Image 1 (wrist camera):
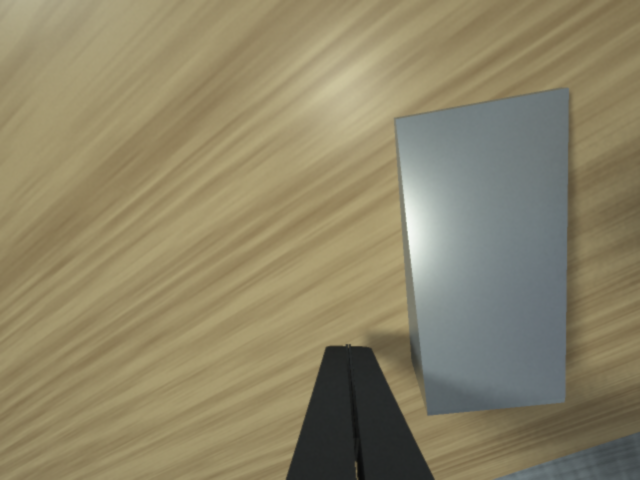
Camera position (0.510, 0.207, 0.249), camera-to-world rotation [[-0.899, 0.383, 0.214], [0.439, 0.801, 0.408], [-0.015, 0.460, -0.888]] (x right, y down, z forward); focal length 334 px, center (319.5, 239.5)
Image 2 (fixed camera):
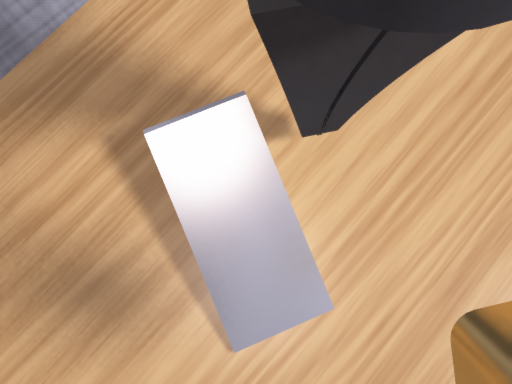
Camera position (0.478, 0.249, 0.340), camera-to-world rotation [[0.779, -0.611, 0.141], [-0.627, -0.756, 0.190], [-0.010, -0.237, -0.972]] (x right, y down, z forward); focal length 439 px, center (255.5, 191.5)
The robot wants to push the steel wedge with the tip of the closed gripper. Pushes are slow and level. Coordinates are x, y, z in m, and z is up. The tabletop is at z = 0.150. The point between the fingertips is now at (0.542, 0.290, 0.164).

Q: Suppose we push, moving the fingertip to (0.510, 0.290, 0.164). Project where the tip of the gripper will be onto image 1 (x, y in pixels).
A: (437, 324)

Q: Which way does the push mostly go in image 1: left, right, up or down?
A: right

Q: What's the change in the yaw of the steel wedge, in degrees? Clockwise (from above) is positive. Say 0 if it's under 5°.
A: 0
